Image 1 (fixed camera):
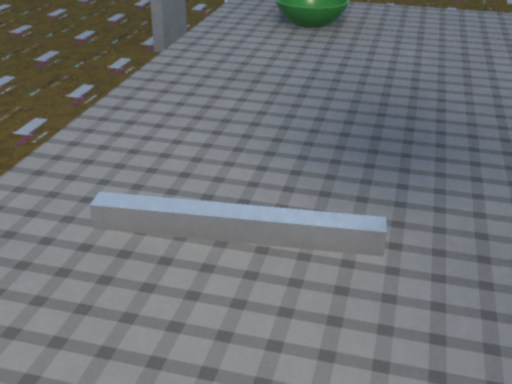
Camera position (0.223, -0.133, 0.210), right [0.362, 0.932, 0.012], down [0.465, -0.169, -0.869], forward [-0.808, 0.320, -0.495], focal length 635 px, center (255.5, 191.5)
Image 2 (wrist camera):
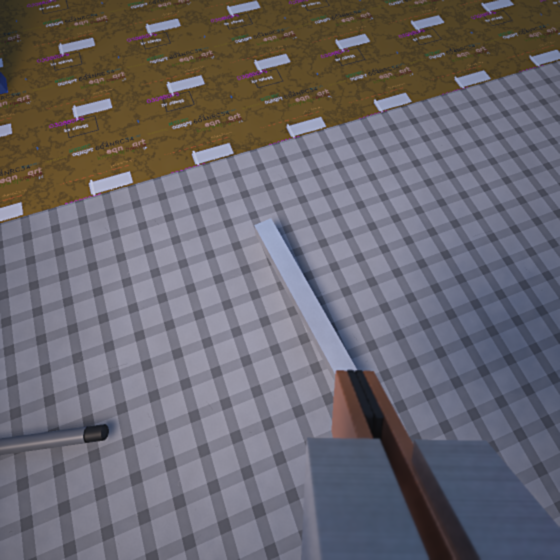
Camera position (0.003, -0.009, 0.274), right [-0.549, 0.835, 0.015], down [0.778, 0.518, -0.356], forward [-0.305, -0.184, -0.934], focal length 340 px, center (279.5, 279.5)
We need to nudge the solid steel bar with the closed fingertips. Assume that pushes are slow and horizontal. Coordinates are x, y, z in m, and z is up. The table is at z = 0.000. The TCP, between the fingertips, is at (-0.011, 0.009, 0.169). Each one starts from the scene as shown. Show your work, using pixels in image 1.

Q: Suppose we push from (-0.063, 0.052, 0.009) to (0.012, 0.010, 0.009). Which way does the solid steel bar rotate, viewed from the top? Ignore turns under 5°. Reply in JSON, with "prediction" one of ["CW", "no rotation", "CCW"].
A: Center of mass: (236, 222)
Path: (364, 208) to (364, 296)
Looking along the push, its line passes 0.075 m left of the center of mass.
Pushing on the left turns it clockwise.
Answer: {"prediction": "CW"}

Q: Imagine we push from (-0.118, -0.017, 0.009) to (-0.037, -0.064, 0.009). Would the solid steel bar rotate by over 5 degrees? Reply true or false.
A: Center of mass: (236, 222)
Path: (227, 185) to (193, 272)
Looking along the push, its line passes 0.013 m right of the center of mass.
Pushing on the right turns it counterclockwise.
Answer: true

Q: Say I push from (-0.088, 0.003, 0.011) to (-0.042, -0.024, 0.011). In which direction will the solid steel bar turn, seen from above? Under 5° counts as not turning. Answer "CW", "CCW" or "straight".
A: Center of mass: (236, 222)
Path: (274, 199) to (262, 248)
Looking along the push, its line passes 0.019 m left of the center of mass.
Pushing on the left turns it clockwise.
Answer: CW
